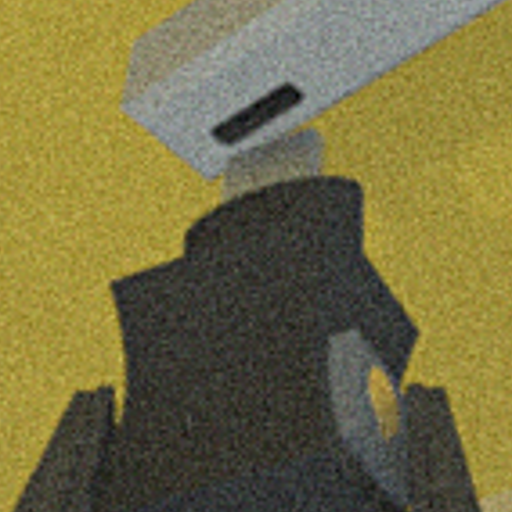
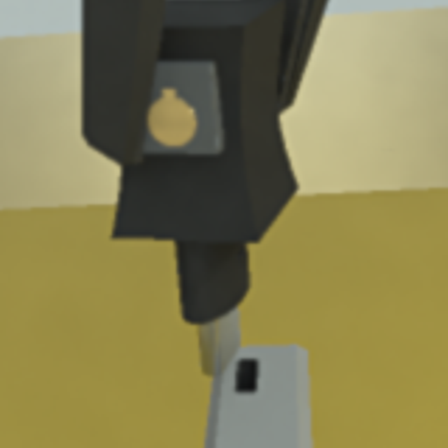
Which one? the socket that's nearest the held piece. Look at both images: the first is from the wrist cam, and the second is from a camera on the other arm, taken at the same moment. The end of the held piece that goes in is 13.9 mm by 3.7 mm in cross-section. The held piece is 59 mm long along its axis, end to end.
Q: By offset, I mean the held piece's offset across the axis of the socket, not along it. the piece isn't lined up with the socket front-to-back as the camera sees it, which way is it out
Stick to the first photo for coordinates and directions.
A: back, away from the camera
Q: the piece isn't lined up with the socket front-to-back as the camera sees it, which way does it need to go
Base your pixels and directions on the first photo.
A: forward, toward the camera
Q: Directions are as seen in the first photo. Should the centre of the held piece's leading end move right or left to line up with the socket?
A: Left
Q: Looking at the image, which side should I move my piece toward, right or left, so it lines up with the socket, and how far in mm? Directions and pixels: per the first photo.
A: Left, 2.7 mm
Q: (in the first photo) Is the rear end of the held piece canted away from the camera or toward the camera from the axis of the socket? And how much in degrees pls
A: Away, 0.6°
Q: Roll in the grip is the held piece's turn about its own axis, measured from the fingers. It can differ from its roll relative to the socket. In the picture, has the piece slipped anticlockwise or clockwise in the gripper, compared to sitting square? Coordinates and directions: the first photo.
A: anticlockwise
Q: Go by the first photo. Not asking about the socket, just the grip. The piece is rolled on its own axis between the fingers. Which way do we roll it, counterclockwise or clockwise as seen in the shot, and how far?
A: Clockwise, 25.9°
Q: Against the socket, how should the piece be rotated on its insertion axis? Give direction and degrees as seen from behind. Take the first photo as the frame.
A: Anticlockwise 13.4°
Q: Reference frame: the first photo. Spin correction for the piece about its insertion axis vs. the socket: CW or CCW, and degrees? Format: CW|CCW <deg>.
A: CCW 13.4
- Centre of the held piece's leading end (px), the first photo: [275, 150]
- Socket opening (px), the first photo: [257, 114]
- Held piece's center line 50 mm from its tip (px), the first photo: [258, 477]
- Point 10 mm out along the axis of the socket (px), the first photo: [252, 167]
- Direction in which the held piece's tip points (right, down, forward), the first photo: [-0.02, -0.65, 0.76]
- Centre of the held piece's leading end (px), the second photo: [221, 359]
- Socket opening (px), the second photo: [246, 375]
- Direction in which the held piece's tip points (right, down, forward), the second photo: [0.04, 0.91, 0.40]
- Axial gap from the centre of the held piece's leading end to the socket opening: 3.0 mm
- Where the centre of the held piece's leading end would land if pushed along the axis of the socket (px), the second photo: [222, 375]
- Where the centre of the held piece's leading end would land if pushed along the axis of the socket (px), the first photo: [276, 135]
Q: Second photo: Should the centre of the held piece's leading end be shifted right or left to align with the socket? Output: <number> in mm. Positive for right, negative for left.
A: +4.1
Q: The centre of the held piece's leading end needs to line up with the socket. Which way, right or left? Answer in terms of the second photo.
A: Right
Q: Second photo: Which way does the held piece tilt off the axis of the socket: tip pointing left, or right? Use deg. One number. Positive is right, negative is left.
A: +1.1
